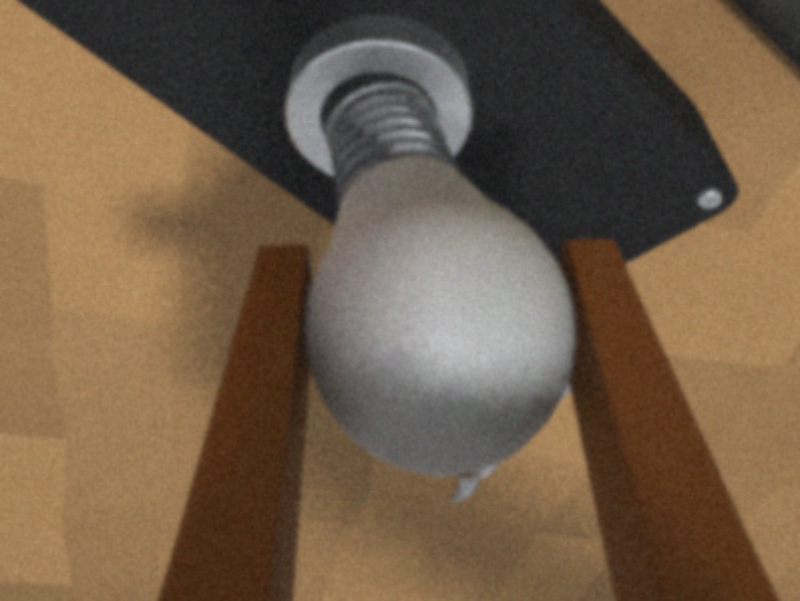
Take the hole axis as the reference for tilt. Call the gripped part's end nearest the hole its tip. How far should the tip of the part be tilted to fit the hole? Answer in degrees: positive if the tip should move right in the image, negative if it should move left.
+11°
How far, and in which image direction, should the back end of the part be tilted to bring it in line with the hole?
11° to the left
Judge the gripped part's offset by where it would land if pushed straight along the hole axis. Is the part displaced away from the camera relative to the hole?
No
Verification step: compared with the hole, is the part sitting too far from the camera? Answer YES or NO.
NO
